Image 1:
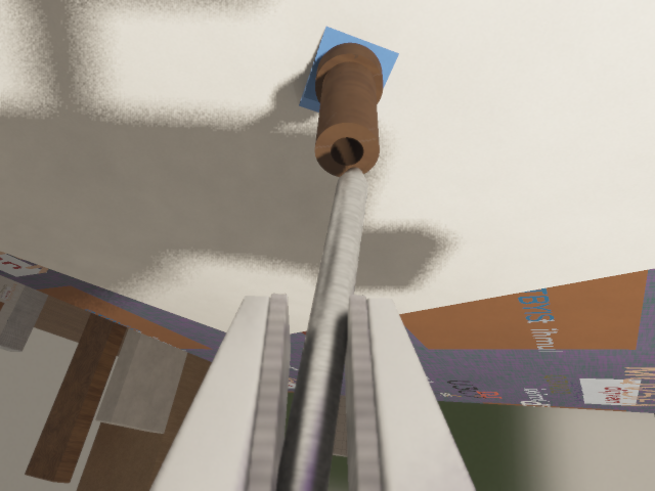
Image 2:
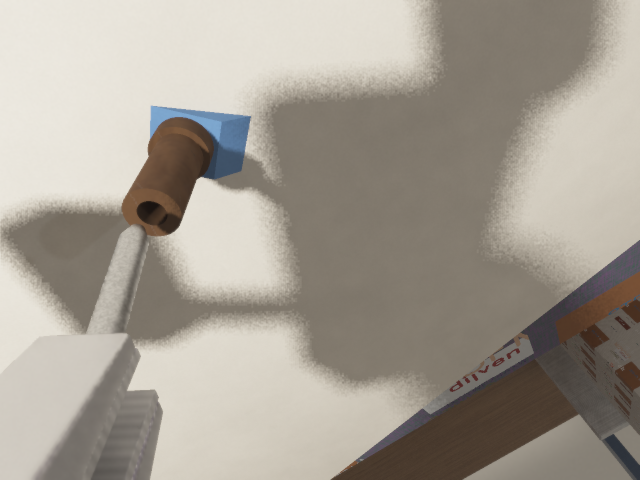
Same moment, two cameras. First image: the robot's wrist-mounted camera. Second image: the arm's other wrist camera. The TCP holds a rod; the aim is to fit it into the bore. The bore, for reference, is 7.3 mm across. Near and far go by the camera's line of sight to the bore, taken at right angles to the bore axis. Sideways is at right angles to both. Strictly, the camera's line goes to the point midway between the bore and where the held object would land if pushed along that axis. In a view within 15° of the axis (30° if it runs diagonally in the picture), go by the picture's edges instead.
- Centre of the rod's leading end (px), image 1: (354, 173)
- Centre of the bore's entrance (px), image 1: (347, 151)
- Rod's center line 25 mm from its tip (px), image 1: (338, 267)
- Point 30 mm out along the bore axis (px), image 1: (344, 249)
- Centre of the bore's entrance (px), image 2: (152, 213)
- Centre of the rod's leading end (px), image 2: (137, 229)
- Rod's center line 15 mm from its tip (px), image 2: (122, 278)
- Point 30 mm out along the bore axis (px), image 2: (109, 303)
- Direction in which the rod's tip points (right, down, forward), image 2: [-0.10, -0.69, 0.72]
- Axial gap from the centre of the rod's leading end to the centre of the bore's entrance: 8.5 mm
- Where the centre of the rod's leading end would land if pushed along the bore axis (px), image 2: (148, 207)
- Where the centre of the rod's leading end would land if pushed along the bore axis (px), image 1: (354, 150)
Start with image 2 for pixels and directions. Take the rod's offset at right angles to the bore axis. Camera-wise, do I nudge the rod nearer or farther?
farther
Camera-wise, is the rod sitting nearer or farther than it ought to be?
nearer
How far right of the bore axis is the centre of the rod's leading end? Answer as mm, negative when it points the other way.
-1.4
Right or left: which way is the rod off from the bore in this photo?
It's off to the left.
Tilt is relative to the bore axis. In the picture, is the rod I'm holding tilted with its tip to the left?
Yes
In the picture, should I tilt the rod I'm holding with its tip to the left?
No
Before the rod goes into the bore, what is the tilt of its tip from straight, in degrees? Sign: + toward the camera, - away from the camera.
+3°
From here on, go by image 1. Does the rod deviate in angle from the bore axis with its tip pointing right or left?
Right
